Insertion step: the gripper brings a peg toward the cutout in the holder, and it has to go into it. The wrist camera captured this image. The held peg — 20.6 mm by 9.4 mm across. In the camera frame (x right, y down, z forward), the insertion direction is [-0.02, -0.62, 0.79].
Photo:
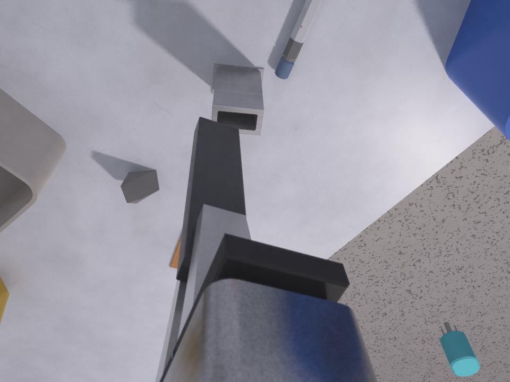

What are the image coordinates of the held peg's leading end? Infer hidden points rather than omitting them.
(216, 131)
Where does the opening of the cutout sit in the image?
(237, 120)
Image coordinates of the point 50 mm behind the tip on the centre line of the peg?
(215, 184)
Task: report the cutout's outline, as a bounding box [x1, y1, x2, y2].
[216, 110, 257, 130]
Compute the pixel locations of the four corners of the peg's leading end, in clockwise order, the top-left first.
(199, 116), (239, 129), (233, 145), (193, 133)
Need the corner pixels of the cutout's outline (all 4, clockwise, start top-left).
(217, 110), (257, 114), (255, 130), (216, 127)
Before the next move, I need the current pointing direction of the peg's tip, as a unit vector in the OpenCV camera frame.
[-0.06, -0.54, 0.84]
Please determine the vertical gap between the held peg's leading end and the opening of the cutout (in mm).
14 mm
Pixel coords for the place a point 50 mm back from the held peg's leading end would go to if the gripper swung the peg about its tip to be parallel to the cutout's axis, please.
(210, 193)
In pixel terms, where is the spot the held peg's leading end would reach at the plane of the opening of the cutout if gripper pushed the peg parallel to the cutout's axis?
(217, 117)
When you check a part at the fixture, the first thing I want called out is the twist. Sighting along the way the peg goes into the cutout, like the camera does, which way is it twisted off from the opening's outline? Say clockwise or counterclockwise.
clockwise
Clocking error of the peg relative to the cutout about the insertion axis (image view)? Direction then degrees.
CW 15 deg
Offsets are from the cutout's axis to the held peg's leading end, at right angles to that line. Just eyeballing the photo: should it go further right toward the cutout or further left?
It should go further right.
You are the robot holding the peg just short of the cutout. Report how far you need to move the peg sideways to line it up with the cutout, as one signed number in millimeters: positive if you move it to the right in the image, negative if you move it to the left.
+10 mm
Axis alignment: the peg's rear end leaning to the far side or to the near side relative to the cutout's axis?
near side
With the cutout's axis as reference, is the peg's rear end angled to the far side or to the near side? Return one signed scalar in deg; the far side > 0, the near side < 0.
-5
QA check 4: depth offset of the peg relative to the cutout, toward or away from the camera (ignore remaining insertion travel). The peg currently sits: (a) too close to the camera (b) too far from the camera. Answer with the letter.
a
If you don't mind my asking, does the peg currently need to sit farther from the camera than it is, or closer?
farther
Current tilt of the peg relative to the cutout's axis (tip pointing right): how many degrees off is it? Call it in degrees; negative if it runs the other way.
-2
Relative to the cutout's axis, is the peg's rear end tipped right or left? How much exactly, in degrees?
right, 2 degrees
